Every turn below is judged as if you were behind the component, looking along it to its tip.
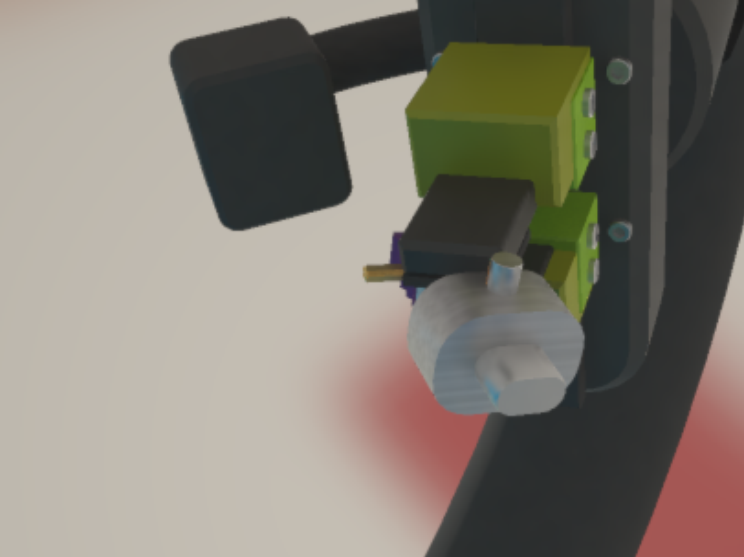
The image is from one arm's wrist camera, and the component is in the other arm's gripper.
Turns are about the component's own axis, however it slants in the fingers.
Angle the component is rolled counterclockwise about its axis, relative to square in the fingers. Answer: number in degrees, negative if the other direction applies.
15.4
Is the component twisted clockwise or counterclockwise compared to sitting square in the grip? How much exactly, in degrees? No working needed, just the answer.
15.4 deg counterclockwise
